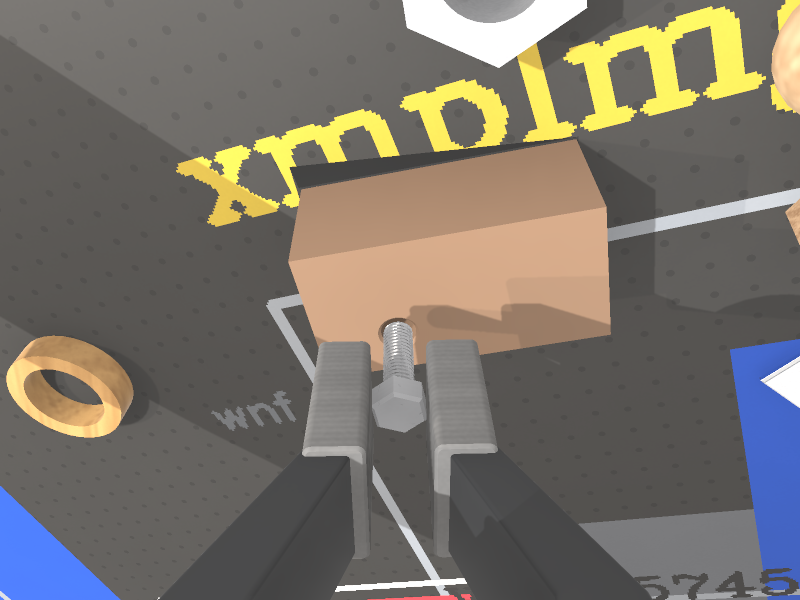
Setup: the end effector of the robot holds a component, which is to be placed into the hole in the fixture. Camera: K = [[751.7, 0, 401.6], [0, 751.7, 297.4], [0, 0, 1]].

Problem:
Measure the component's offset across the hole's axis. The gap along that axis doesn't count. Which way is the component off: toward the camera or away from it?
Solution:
Toward the camera, 5 mm.
